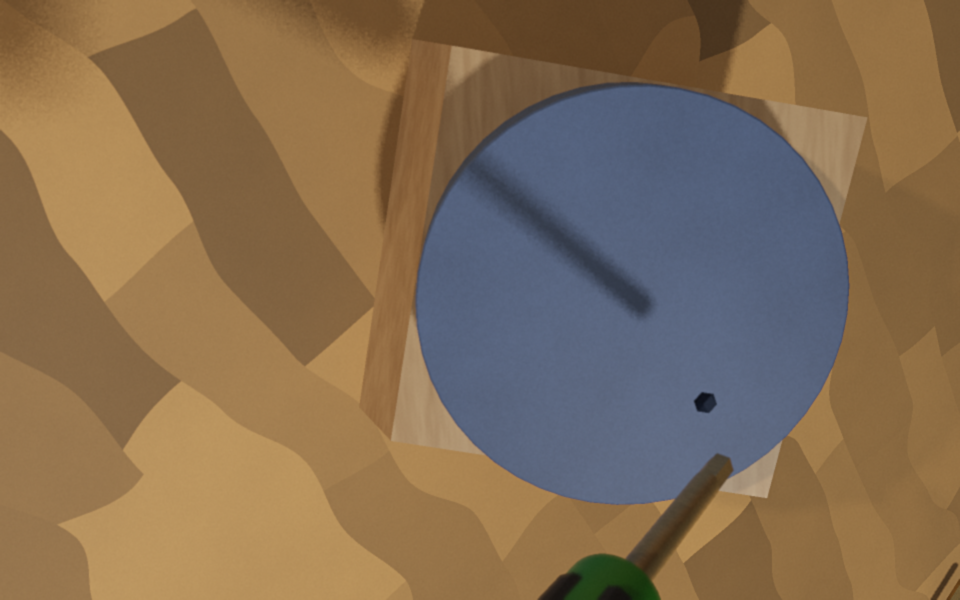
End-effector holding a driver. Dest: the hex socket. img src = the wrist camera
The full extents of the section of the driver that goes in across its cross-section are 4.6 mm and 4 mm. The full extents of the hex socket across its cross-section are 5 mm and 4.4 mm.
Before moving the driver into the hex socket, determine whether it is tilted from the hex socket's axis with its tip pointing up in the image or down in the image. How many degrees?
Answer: Down, 2°
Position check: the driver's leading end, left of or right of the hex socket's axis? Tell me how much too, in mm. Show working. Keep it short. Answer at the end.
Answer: Tip at (721, 465), hex socket at (705, 402)
Gap along the axis ≈ 32.0 mm
Pushed straight in, it lands at (682, 400)
Its miss has a component of 23.1 px left
Scale that way ≈ 4.83 px/mm
Offset = 23.1 / 4.83 = 4.8 mm
Answer: Left, 4.8 mm
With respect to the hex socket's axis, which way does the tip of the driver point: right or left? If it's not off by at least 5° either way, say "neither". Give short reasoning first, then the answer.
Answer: Tip at (721, 465)
30 mm back along its center line: (668, 531)
If it were straight, that would be at (773, 551)
The difference has a component of 98.6 px left
At about 6.85 px/mm, that's 98.6 / 6.85 = 14.4 mm
Its back end leans asin(14.4 / 30) = 29° that way, so its tip points right
Answer: Right
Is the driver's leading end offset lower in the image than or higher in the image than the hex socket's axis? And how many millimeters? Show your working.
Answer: Tip at (721, 465), hex socket at (705, 402)
Gap along the axis ≈ 32.0 mm
Pushed straight in, it lands at (682, 400)
Its miss has a component of 2.0 px up in the image
Scale that way ≈ 4.56 px/mm
Offset = 2.0 / 4.56 = 0.4 mm
Answer: Higher, 0.4 mm
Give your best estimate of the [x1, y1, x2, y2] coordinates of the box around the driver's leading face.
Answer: [708, 453, 733, 477]
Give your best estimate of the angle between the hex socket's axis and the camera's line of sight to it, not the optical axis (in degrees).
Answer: 24°
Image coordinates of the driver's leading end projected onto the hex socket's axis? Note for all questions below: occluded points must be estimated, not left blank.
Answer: (748, 467)
